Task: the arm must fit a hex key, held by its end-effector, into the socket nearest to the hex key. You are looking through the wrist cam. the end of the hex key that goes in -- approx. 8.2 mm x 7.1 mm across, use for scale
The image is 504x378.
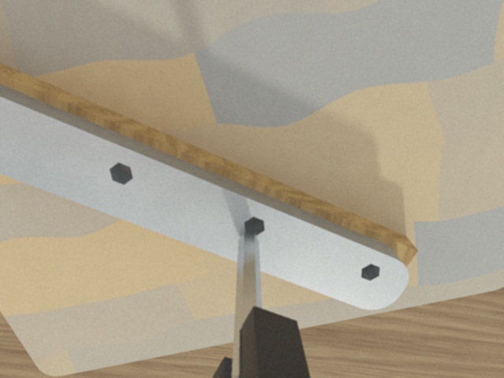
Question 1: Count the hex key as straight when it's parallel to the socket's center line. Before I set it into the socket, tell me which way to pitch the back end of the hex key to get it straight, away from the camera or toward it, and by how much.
Toward the camera by 2°

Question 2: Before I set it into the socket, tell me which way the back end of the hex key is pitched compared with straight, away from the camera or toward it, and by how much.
Away from the camera by 2°

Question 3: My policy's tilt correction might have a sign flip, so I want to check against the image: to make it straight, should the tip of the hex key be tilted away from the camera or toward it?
The tip should be tilted away from the camera.

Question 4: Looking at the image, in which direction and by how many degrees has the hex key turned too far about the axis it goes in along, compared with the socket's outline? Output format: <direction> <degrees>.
counterclockwise 20

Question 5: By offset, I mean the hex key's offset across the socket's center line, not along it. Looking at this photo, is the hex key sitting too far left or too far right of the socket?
It's sitting too far left.

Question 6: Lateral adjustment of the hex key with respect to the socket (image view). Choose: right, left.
Right

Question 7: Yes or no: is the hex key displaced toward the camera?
No
